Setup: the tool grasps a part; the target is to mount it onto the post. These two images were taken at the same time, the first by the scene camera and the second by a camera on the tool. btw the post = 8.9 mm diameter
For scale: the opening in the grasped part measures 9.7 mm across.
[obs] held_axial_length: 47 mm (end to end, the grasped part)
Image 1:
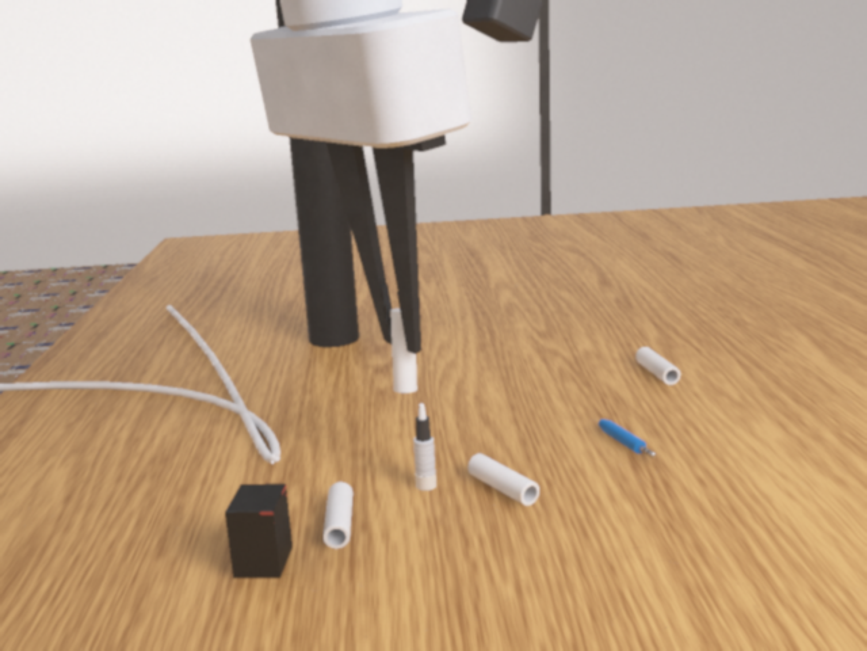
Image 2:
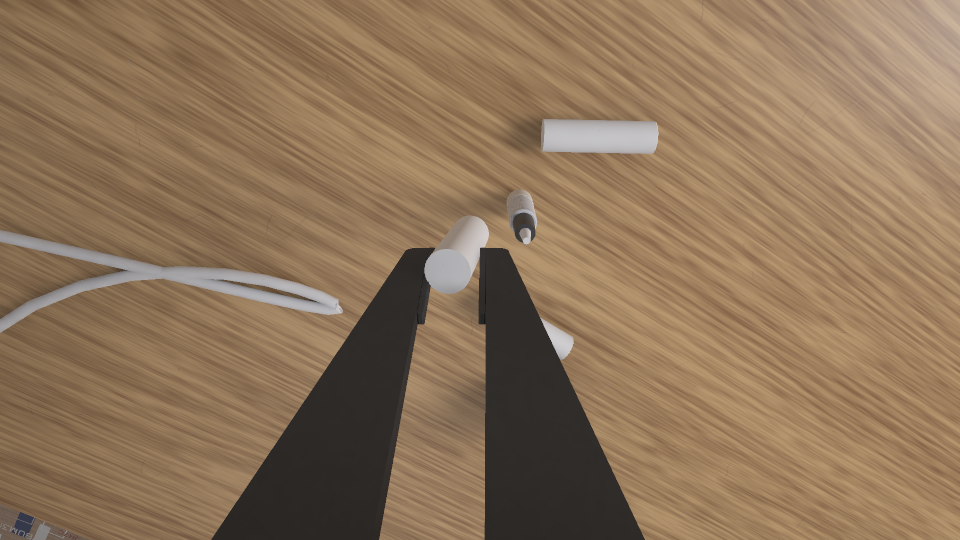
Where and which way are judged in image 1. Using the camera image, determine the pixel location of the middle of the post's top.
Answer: (421, 404)
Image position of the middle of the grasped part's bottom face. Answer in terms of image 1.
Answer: (405, 390)
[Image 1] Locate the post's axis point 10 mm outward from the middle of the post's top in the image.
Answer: (420, 387)
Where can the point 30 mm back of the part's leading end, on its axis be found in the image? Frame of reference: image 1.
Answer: (403, 339)
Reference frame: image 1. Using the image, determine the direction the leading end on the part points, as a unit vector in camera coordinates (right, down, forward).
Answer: [0.03, 0.99, 0.15]
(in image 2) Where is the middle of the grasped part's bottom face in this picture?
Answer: (470, 233)
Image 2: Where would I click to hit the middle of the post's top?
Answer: (526, 240)
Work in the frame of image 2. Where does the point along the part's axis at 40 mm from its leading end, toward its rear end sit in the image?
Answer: (451, 264)
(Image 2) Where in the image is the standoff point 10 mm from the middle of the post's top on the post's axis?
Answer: (528, 250)
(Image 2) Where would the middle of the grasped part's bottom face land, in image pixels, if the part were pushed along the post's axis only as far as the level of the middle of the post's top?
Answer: (470, 232)
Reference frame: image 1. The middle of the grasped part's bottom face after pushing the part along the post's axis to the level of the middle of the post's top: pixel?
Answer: (405, 392)
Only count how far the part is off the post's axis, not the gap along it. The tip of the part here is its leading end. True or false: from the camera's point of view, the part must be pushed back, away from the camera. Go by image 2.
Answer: True
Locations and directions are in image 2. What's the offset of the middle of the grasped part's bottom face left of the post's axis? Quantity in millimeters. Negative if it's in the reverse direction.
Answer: +20
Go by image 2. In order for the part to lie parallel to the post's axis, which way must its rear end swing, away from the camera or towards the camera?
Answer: away
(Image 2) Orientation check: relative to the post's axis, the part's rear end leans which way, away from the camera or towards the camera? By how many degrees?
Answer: towards, 6.6 degrees
